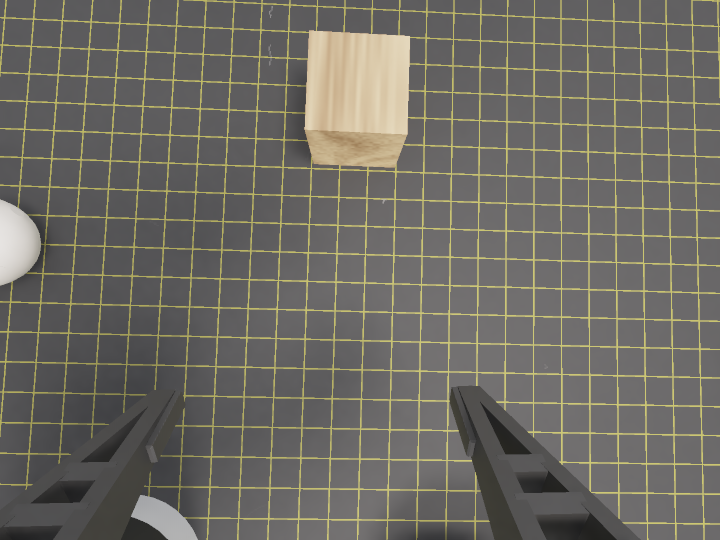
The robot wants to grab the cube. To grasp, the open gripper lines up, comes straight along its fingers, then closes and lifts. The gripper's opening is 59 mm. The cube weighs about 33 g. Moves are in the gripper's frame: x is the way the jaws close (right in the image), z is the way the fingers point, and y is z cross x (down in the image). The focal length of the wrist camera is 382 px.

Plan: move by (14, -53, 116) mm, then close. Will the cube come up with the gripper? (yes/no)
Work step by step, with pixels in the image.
Open fingertips: (295, 103) and (432, 105)
Their height above the table: 15 mm
Way in: clear.
The fingers overlap it by 28 mm from their tips.
Width at the pads: 37 mm
Once gripped, the pads press on it head-on.
Weight: about 33 g
Center of mass: (356, 106)
The pads can hold that.
Answer: yes
